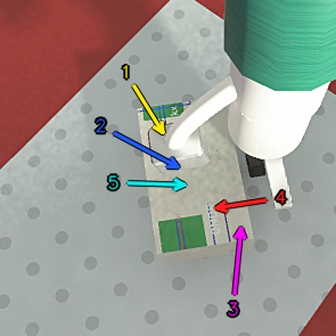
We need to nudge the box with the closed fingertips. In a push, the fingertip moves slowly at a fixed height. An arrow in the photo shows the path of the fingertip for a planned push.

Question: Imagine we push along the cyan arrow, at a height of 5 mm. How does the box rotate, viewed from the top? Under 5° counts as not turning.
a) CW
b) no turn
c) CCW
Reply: b

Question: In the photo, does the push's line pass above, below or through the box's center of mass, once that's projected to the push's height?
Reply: Through it

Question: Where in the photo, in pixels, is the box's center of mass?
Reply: (192, 179)

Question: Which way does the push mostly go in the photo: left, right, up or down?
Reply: right

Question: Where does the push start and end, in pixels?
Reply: From (128, 183) to (184, 184)
